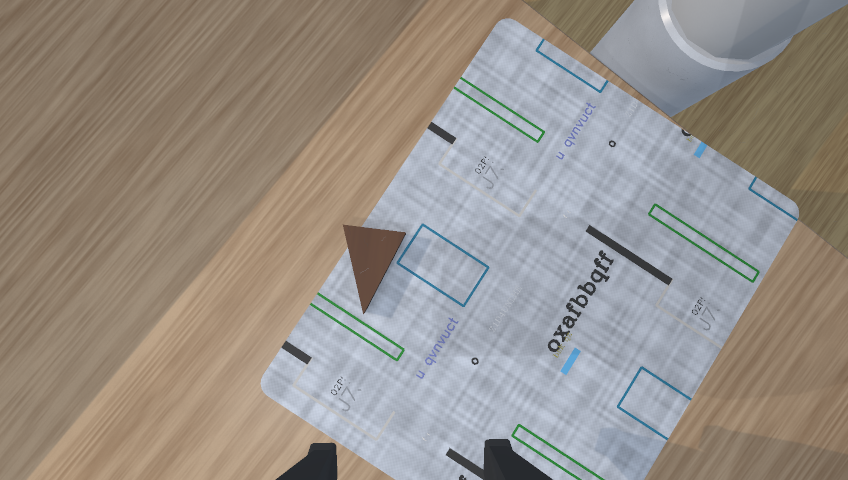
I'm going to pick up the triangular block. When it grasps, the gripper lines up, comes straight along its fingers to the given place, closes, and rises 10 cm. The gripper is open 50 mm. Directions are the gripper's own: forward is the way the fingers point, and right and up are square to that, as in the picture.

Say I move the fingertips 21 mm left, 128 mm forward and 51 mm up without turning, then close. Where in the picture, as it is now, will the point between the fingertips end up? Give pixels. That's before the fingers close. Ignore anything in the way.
[373, 238]

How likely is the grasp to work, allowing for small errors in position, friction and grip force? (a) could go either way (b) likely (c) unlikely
a
